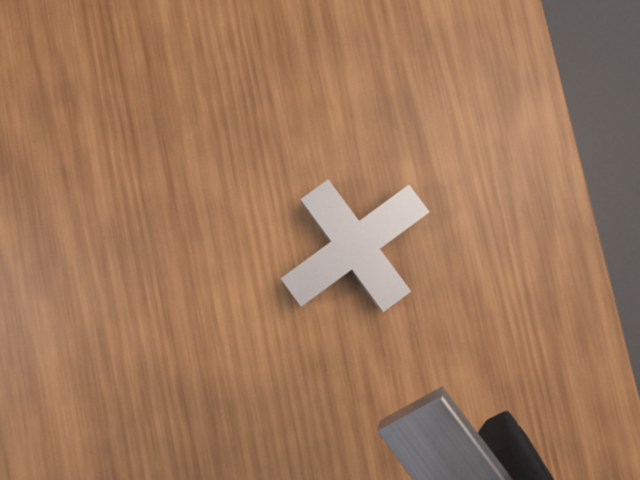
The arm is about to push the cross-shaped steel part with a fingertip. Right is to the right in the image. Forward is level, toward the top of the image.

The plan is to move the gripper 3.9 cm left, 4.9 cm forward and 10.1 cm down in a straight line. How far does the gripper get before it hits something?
About 11.1 cm
